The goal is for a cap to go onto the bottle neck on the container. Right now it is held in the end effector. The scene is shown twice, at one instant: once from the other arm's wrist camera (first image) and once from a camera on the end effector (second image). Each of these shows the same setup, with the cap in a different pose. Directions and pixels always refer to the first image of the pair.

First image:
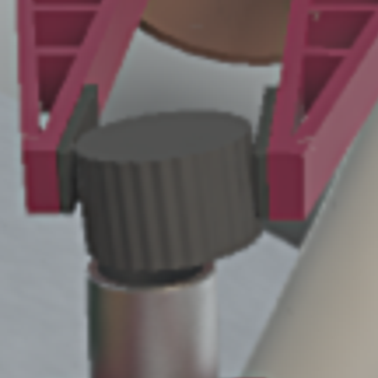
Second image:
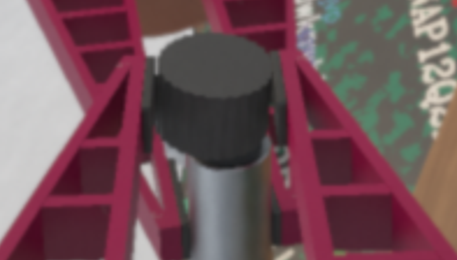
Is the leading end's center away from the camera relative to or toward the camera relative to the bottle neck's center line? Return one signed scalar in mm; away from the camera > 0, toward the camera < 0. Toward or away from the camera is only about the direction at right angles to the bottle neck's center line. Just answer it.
-1.2
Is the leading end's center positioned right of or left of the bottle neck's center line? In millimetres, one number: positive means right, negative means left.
2.6
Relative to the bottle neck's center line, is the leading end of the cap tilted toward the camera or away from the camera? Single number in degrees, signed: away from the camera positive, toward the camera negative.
-1.3
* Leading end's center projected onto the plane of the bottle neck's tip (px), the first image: (175, 268)

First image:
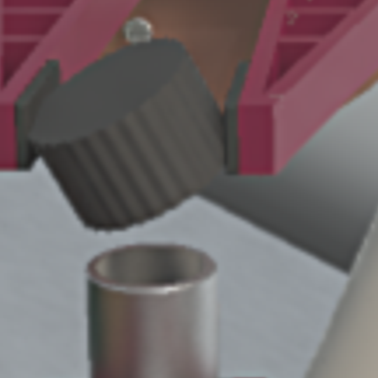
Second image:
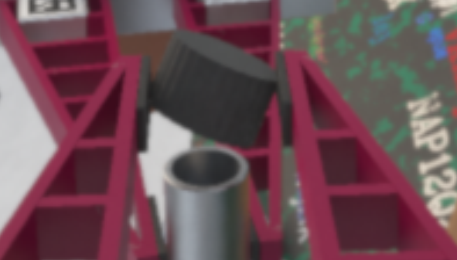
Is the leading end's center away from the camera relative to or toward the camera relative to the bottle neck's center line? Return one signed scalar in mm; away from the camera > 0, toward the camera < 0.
1.6
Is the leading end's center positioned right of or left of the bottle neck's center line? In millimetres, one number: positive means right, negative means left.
0.9
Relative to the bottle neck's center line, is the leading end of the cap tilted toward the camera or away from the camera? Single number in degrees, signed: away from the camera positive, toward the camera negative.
8.9
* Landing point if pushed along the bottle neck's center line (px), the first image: (159, 259)
